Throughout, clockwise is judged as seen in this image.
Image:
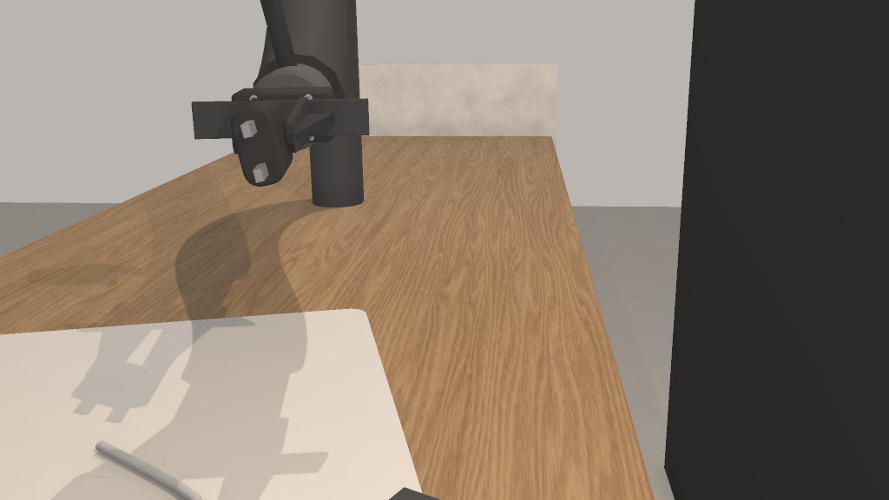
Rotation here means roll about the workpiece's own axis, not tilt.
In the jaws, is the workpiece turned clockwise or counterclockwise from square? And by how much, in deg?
Counterclockwise, 11°
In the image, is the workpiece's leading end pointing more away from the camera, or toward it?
Toward
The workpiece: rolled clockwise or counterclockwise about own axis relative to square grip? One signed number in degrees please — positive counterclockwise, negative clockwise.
11
